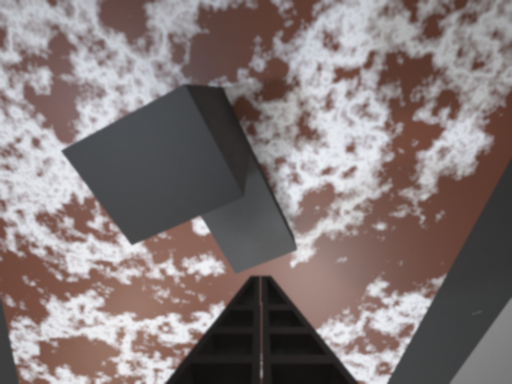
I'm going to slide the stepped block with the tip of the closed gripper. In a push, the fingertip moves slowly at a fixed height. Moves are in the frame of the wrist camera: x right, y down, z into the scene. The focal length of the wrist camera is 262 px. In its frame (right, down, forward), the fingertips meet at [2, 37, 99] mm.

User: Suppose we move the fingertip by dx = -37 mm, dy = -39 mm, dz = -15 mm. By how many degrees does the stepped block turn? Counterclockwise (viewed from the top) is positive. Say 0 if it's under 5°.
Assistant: -25

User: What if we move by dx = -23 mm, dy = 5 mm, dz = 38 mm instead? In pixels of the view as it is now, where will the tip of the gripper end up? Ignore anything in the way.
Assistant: [216, 271]

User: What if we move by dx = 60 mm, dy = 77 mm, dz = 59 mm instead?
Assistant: [357, 379]

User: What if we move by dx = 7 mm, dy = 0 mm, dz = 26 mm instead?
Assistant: [273, 268]

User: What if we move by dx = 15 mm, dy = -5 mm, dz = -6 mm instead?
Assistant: [304, 281]

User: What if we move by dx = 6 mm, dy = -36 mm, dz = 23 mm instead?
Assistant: [272, 193]

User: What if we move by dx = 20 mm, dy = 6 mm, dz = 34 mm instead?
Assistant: [299, 276]
